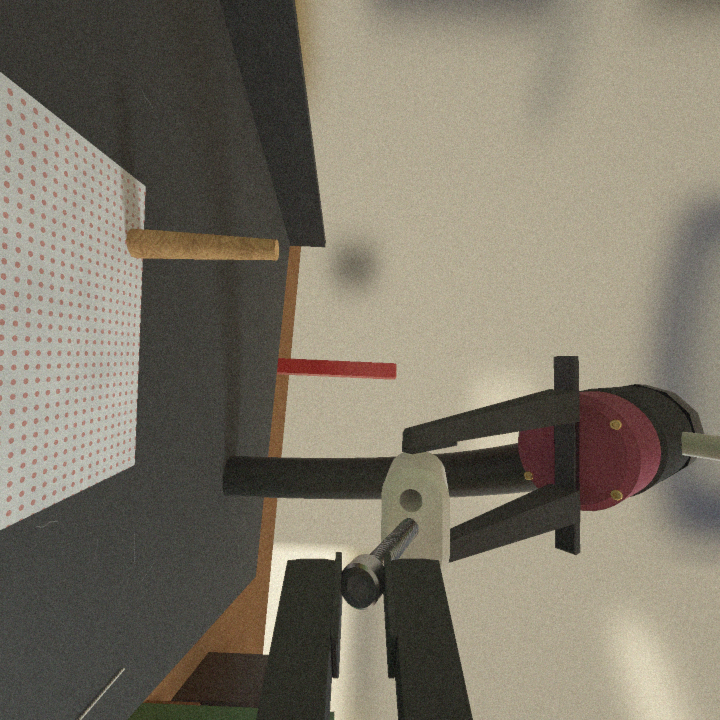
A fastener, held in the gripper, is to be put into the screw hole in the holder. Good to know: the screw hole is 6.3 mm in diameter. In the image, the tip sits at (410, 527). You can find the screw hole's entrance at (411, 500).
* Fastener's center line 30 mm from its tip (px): (368, 575)
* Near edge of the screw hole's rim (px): (412, 489)
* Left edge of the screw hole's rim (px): (399, 498)
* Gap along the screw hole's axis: 7.0 mm
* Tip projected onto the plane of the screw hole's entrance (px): (411, 517)

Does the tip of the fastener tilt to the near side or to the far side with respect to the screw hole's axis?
Far side

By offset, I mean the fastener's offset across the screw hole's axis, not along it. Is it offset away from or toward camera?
Away

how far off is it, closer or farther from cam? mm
farther, 4.5 mm

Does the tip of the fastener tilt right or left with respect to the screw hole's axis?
Right

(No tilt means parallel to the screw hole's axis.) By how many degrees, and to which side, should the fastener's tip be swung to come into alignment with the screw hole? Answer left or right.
13 degrees, left
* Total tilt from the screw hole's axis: 13°
